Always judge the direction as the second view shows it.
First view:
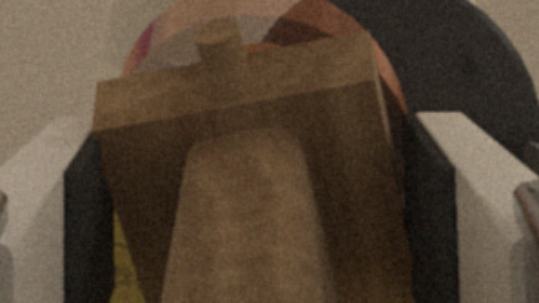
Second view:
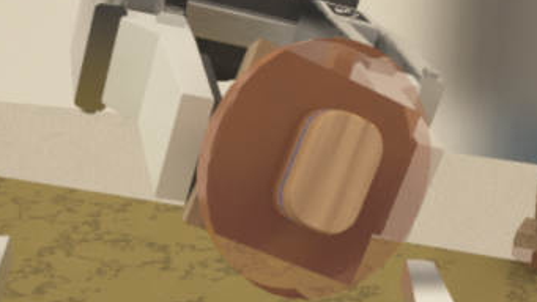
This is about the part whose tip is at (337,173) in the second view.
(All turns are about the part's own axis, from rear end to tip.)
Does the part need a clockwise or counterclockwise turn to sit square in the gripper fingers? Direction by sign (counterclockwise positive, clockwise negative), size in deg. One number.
+11.4
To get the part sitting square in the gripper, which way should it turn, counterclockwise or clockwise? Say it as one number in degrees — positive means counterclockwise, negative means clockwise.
+11.4
